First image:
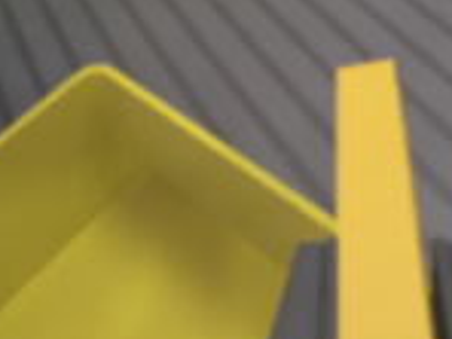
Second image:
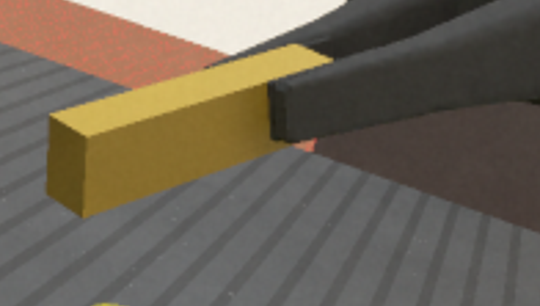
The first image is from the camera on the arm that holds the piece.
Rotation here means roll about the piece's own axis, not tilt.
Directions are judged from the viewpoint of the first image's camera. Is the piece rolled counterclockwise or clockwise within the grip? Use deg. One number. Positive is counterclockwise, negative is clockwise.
11
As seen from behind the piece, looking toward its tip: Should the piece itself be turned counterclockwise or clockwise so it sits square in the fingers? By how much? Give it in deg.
clockwise, 11°
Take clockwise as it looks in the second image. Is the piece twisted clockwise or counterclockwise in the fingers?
clockwise
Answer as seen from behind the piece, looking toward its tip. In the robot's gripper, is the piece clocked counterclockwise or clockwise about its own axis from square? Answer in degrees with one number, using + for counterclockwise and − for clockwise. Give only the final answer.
11
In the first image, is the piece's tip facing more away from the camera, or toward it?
away
